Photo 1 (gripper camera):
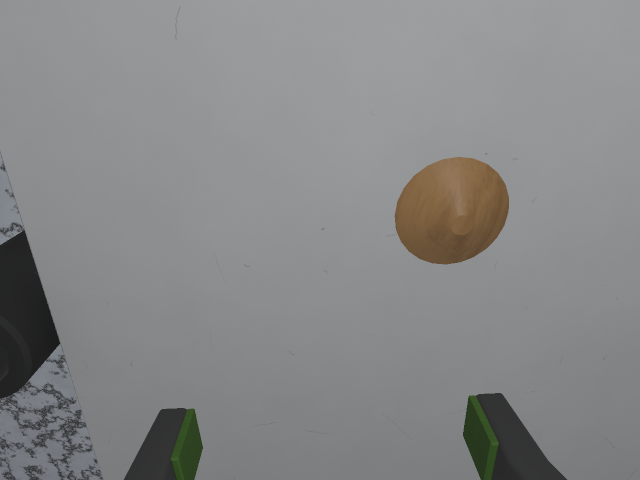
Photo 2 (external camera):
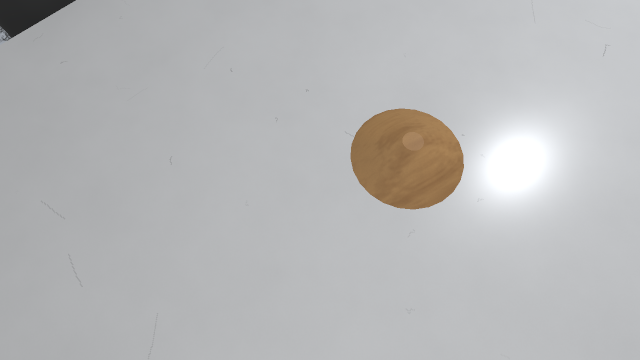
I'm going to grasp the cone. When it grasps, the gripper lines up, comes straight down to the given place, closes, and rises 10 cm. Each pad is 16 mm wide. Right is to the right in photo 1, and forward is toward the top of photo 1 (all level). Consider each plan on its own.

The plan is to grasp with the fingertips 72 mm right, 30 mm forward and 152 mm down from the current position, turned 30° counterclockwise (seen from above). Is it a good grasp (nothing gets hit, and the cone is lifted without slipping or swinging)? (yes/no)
no

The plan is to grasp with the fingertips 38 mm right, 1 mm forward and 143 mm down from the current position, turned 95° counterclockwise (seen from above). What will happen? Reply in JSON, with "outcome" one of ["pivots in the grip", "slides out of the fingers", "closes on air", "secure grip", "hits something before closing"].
{"outcome": "closes on air"}

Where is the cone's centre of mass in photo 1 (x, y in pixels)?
(454, 217)
